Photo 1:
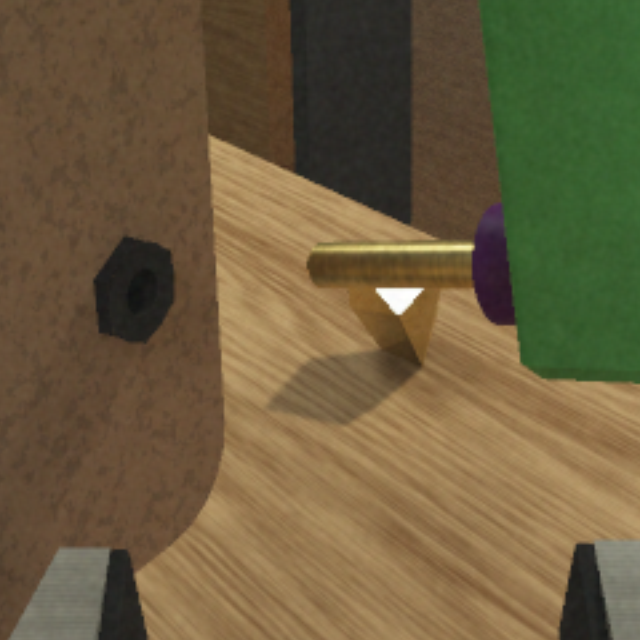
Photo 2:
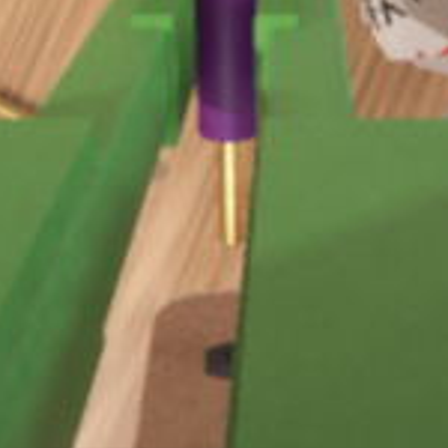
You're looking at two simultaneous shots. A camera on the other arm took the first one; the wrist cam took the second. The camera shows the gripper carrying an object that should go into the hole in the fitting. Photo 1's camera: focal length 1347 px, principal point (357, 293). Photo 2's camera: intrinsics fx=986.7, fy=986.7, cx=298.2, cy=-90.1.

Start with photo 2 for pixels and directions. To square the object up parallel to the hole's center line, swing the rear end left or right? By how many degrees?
Left, 1 degree
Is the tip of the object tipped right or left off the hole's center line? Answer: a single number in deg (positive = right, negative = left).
-1
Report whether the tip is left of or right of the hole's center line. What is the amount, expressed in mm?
0 mm
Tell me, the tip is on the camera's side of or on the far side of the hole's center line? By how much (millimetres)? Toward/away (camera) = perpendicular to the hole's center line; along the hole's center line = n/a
Camera's side, 7 mm
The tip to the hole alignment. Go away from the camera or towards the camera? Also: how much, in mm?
Away, 7 mm
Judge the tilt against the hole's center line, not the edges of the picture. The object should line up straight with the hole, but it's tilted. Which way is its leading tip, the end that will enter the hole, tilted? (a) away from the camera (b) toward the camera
a
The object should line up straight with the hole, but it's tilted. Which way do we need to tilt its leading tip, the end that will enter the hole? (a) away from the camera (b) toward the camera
b
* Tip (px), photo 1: (316, 265)
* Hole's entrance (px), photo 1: (142, 292)
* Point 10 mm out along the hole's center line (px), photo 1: (227, 313)
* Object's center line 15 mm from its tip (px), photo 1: (468, 264)
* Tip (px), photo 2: (231, 241)
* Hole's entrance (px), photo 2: (235, 354)
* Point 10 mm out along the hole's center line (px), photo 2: (233, 290)
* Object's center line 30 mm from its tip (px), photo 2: (229, 50)
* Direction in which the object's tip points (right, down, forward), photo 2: [0.00, 0.98, 0.19]
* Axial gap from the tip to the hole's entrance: 20 mm
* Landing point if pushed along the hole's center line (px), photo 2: (235, 374)
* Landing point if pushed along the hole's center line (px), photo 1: (138, 226)
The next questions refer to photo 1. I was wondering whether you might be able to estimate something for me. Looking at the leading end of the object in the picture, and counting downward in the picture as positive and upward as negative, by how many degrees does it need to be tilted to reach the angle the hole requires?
-10°
